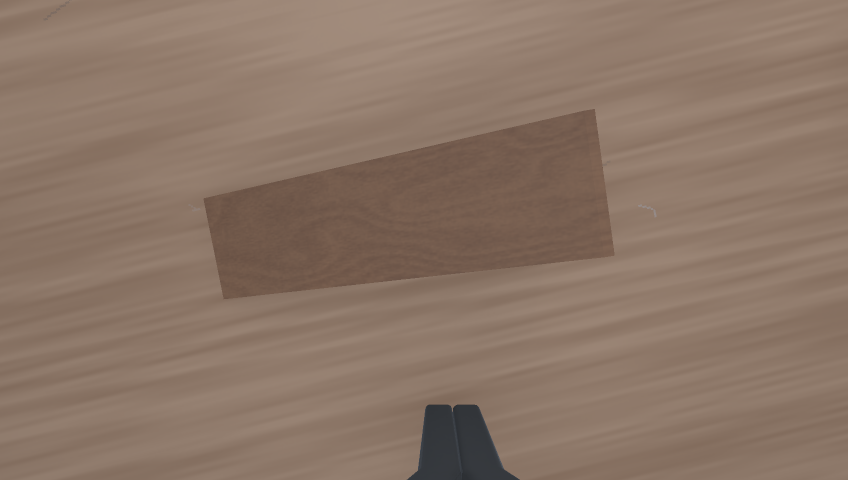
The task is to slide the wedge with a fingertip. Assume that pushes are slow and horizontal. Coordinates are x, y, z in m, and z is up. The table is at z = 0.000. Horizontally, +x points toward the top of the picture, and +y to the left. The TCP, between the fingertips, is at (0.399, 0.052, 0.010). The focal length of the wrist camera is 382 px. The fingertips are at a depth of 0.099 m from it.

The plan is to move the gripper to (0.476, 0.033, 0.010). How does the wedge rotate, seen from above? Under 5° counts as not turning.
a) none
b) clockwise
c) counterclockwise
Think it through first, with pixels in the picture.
The push goes from (451, 438) to (529, 138).
In the picture, it goes mostly up.
The center of mass is at (428, 213).
The push's line passes right of the center of mass.
Pushing up, right of the center of mass, turns it counterclockwise.
Answer: c

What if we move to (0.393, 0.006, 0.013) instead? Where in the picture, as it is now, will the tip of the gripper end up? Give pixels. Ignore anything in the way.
(632, 470)
